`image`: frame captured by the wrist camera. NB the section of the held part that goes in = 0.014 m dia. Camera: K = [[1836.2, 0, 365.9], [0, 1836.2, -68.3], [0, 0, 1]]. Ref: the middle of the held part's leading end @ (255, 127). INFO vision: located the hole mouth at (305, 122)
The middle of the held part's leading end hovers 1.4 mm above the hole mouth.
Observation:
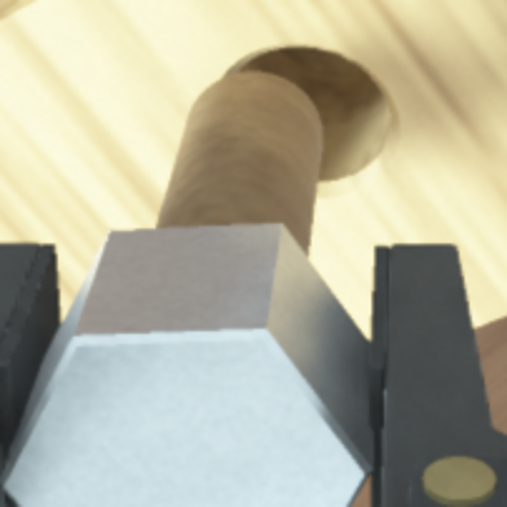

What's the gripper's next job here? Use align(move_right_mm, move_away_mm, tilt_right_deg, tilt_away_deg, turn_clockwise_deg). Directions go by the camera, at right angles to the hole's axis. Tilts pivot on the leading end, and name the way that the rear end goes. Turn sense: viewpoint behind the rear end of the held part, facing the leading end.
align(4.7, -1.2, -3, 14, 0)
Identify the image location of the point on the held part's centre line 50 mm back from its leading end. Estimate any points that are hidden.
(200, 399)
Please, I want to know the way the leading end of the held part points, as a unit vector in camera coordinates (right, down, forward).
[0.03, -0.32, 0.95]
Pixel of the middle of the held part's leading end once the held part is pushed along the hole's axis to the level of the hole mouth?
(258, 119)
